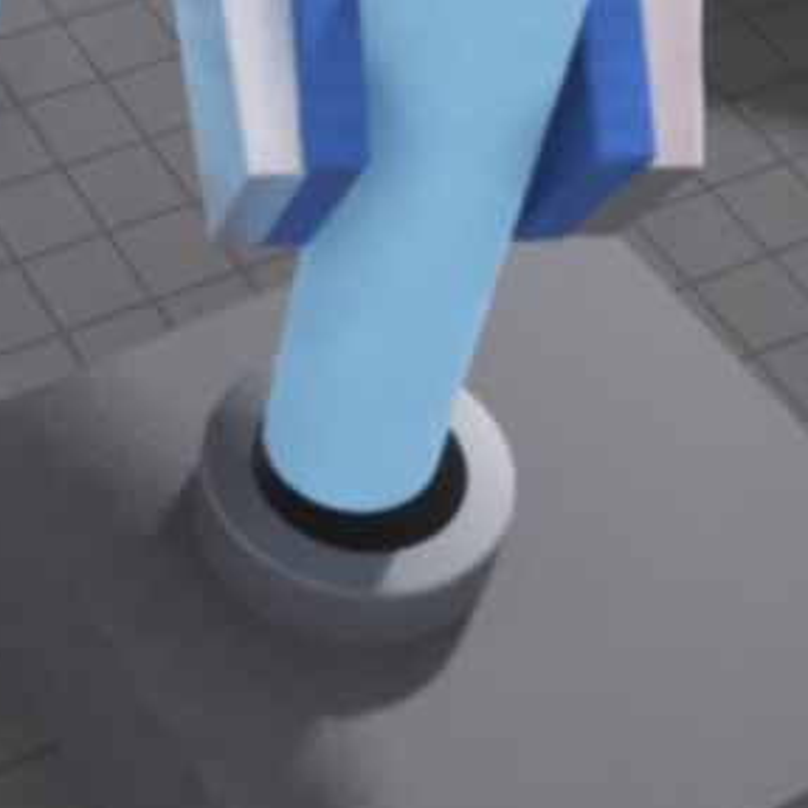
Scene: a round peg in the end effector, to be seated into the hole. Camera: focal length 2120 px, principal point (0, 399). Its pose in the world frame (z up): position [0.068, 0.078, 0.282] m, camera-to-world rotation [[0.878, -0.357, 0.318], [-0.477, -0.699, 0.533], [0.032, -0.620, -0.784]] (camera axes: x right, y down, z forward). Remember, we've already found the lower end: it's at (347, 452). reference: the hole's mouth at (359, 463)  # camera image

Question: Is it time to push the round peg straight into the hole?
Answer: Yes. It's lined up and straight, so guide it straight in.

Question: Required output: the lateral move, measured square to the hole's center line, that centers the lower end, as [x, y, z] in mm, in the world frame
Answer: [1.3, -0.6, 0.0]

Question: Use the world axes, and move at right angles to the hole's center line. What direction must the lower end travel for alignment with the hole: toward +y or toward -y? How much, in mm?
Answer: -y, 1 mm

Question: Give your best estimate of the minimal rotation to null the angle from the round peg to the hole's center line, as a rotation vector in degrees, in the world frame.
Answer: [0, 0, 0]

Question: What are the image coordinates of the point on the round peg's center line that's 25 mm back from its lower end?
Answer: (394, 275)

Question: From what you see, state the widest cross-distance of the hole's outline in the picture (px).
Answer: 221 px

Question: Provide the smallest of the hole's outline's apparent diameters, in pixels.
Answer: 171 px

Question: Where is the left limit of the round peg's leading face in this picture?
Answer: (284, 435)

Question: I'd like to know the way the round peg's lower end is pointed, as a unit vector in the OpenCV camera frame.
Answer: [-0.03, 0.62, 0.78]

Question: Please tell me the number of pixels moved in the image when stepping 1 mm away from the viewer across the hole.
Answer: 8.3

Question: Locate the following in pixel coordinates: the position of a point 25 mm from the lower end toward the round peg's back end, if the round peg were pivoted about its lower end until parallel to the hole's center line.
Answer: (394, 275)

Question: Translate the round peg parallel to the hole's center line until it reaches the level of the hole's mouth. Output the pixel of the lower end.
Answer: (344, 464)
